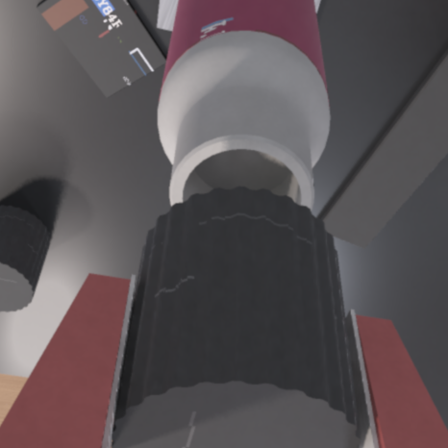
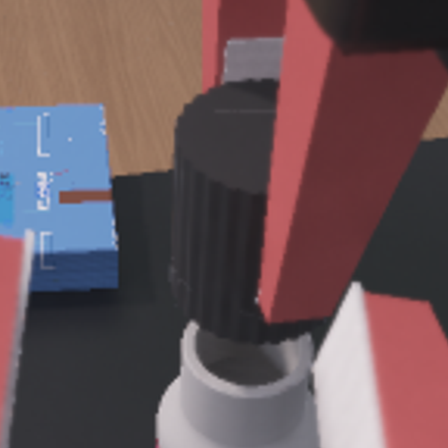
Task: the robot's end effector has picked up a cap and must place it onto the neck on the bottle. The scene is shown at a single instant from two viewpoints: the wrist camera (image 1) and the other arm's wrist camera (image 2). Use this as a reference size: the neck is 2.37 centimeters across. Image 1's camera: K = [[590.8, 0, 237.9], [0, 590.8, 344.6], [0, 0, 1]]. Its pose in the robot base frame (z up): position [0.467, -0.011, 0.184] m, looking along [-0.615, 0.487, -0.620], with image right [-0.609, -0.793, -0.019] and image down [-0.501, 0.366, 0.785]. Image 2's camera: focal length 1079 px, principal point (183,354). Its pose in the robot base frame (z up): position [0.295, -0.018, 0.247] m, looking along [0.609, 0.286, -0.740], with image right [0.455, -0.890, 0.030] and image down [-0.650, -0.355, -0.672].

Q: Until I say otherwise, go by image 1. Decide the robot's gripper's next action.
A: It's lined up and straight, so push it straight on.

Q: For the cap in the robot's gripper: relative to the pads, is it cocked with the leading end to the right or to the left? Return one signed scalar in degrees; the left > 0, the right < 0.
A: 0
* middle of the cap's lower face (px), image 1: (239,266)
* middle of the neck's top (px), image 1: (241,201)
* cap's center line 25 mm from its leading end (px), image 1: (236,412)
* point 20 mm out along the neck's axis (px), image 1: (239,290)
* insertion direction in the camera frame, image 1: [0.02, -0.78, 0.62]
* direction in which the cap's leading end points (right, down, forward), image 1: [0.02, -0.79, 0.62]
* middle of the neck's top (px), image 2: (248,345)
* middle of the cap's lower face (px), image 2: (254,282)
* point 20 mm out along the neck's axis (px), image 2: (257,262)
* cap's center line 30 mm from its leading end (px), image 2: (270,135)
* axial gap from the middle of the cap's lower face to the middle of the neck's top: 15.3 mm
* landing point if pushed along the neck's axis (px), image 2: (248,344)
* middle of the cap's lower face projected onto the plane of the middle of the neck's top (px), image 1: (241,201)
